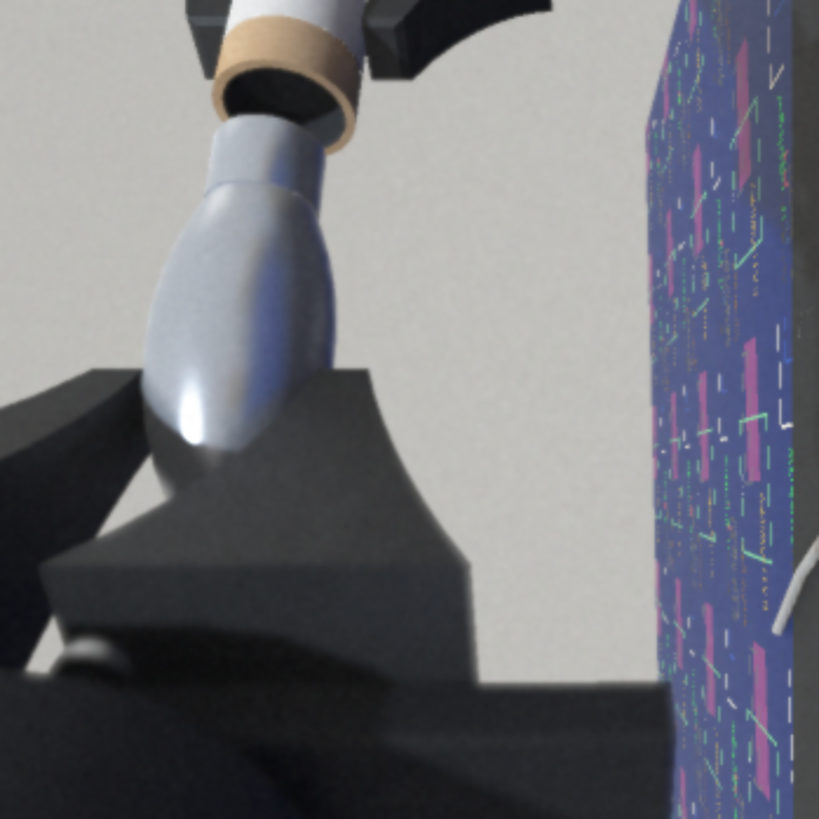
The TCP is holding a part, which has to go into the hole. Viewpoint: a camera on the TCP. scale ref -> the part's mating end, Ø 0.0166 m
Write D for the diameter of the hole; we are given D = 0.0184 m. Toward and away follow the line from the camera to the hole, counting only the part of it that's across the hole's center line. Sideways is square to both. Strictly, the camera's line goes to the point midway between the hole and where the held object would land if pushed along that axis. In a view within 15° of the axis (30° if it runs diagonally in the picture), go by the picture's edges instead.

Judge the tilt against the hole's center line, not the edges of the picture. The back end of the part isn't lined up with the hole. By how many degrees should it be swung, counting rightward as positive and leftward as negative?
-2.1°
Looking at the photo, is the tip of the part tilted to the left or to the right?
To the left.
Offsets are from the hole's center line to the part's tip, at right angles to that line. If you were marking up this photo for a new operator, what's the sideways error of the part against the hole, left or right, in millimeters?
Left, 1.0 mm
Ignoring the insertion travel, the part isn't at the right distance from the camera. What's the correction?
Move it farther from the camera.
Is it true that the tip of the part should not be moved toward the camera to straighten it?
Yes
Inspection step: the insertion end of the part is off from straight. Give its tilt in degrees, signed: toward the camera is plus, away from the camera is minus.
6.3°
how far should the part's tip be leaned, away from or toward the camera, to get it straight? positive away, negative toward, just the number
+6.3°
